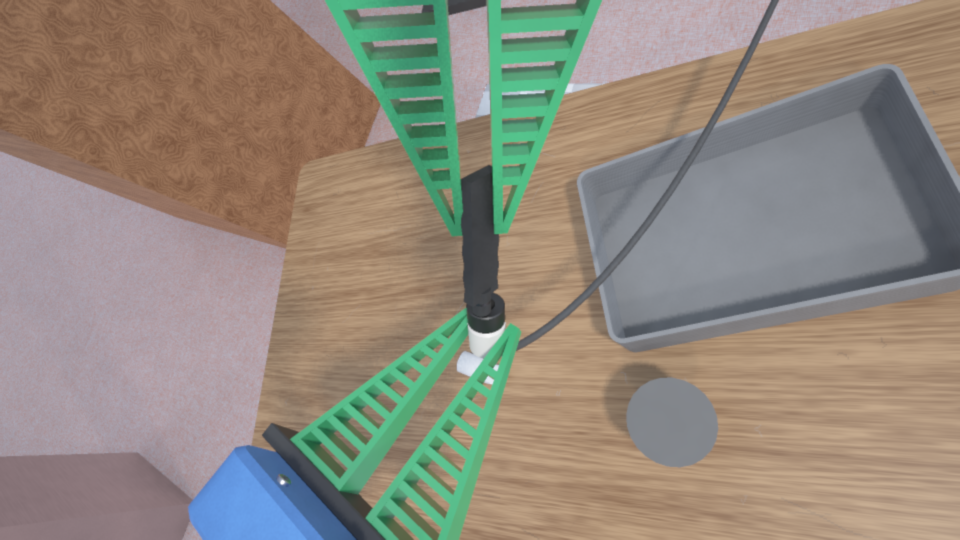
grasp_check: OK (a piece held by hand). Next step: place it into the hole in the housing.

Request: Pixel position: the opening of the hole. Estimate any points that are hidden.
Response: (485, 304)
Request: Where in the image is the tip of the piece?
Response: (481, 310)
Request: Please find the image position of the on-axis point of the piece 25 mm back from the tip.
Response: (481, 250)
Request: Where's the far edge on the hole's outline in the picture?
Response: (485, 297)
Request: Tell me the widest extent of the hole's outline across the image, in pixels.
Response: 19
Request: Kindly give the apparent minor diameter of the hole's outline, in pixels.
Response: 14
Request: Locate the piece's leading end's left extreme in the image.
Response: (471, 310)
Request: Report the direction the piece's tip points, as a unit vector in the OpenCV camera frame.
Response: [0.01, 0.80, 0.60]
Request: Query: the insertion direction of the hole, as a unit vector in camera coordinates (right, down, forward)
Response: [0.05, 0.74, 0.67]
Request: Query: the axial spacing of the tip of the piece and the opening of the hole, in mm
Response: 1.2
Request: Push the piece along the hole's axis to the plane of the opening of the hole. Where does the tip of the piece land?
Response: (481, 312)
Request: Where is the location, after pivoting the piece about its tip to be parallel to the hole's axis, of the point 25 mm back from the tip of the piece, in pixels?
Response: (478, 255)
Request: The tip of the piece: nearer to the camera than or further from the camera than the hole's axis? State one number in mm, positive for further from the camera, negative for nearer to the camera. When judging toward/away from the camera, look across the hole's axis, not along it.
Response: -4.1
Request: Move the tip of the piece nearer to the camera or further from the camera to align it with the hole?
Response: Further
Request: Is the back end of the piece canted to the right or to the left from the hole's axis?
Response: Right
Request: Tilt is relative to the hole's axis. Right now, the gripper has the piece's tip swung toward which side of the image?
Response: Left
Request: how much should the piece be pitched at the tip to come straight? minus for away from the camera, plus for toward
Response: -5°
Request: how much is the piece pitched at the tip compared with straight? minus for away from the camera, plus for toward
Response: +5°
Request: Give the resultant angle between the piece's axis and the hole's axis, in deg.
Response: 6
